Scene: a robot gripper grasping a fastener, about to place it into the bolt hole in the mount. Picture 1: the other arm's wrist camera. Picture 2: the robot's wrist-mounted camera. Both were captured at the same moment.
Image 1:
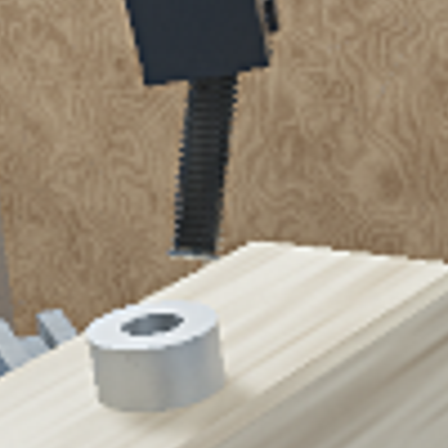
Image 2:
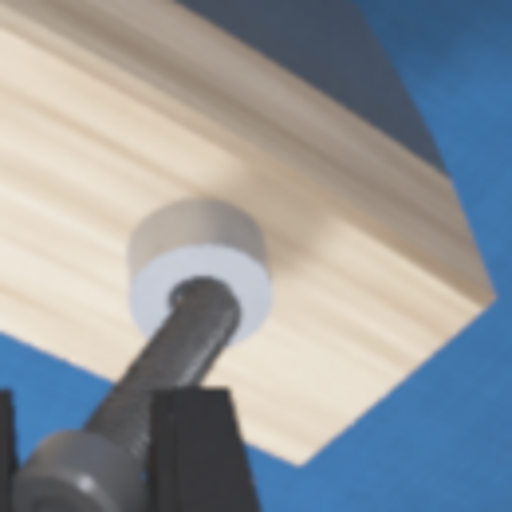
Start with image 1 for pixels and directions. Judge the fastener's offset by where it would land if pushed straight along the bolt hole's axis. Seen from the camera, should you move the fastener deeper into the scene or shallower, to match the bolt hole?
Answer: Deeper

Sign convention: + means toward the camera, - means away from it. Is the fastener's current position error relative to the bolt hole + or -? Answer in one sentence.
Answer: The error is +.

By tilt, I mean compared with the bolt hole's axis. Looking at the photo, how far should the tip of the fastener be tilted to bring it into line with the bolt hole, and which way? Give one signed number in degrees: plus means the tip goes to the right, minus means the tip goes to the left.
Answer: 15°

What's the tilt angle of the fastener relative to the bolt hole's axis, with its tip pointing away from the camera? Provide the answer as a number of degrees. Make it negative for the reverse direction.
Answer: -22

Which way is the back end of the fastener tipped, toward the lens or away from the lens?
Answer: Away from the lens
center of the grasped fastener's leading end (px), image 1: [193, 258]
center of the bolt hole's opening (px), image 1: [152, 324]
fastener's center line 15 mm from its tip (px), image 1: [205, 155]
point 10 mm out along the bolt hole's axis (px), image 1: [142, 260]
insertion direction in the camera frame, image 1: [0.10, 0.92, 0.37]
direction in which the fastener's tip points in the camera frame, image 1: [-0.11, 0.99, -0.03]
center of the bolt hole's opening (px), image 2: [201, 301]
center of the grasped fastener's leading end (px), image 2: [212, 309]
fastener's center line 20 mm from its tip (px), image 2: [152, 394]
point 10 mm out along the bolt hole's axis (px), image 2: [206, 354]
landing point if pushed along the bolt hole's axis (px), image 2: [206, 258]
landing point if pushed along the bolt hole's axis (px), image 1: [202, 320]
